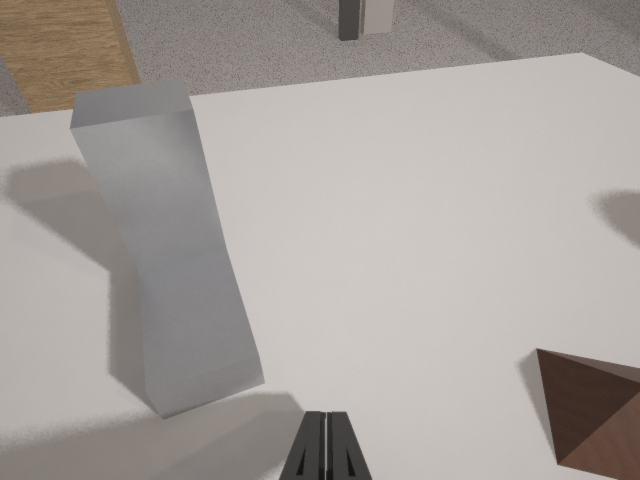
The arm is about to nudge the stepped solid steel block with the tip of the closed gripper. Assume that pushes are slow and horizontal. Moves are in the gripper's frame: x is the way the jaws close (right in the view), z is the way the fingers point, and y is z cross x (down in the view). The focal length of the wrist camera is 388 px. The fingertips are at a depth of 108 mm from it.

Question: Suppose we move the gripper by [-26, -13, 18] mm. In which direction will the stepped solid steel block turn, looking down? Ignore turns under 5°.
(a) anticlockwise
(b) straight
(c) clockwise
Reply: b
